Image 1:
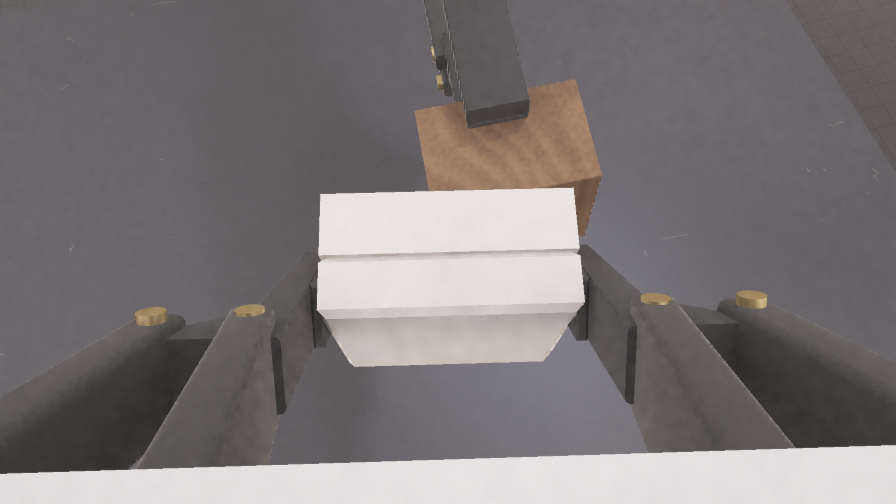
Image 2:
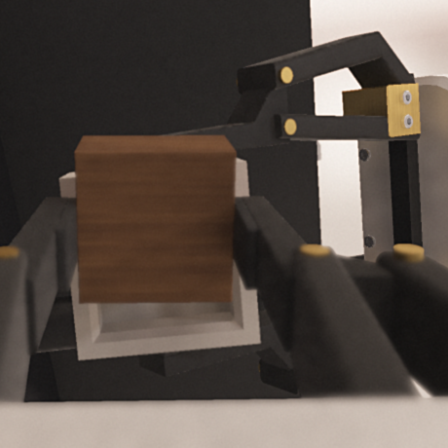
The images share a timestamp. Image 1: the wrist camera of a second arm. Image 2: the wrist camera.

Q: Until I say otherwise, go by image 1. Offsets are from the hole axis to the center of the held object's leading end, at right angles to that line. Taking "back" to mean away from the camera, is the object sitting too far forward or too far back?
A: too far back
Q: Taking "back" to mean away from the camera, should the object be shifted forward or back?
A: forward
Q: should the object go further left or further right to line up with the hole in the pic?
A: further left
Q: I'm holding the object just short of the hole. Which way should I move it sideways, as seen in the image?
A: Left.
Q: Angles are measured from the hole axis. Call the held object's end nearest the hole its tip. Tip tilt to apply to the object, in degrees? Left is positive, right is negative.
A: +8°
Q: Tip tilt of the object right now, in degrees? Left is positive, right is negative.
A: -8°
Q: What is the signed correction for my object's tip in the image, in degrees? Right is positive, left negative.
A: -8°
